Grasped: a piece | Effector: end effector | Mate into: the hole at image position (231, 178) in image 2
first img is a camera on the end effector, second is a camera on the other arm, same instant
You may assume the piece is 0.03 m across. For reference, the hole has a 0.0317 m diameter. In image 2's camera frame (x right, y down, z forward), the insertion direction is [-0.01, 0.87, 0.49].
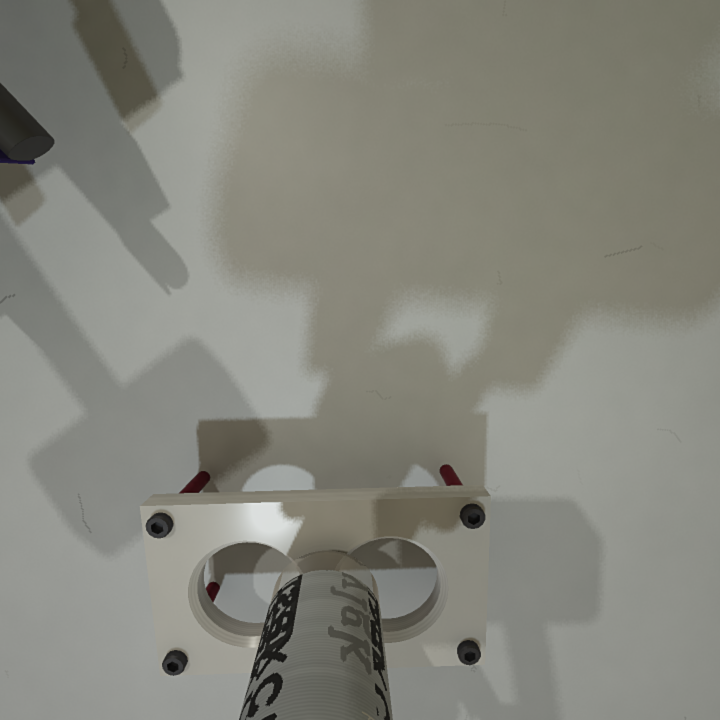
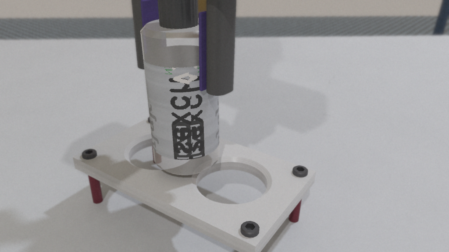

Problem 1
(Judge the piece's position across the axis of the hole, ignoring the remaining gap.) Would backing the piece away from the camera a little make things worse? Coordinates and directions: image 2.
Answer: Yes
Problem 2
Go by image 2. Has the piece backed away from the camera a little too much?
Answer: Yes
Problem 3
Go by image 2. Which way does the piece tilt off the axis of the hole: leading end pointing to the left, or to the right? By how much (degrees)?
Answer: 1 degree right
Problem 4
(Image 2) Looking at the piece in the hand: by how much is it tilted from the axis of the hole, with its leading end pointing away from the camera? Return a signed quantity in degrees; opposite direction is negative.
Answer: 0
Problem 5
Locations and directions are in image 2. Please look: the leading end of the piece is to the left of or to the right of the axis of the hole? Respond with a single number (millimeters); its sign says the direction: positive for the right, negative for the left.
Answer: -20.2
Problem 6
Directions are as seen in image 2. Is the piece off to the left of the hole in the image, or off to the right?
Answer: It's off to the left.
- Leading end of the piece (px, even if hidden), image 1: (326, 593)
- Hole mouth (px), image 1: (248, 595)
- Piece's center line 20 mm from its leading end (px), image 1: (321, 663)
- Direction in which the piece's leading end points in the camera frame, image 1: [-0.04, -0.14, 0.99]
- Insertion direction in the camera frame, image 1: [-0.02, -0.14, 0.99]
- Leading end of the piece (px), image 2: (187, 159)
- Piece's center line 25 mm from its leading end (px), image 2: (184, 110)
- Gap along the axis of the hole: 2.4 mm
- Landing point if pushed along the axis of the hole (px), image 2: (187, 163)
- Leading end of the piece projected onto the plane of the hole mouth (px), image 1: (327, 586)
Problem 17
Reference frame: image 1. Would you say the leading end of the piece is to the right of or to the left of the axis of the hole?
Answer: Right
